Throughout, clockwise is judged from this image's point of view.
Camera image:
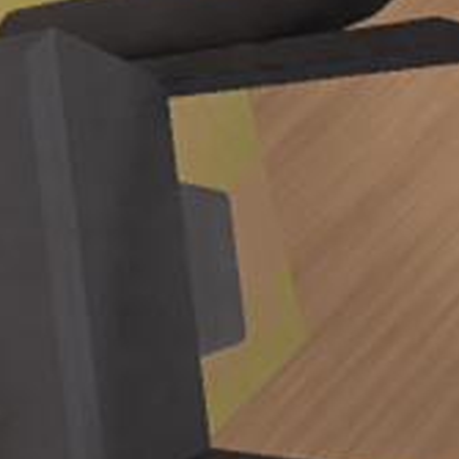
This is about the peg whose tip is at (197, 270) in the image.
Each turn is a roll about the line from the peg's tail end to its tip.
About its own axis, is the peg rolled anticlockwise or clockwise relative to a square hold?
Anticlockwise
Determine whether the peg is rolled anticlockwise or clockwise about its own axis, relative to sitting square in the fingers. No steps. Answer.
Anticlockwise
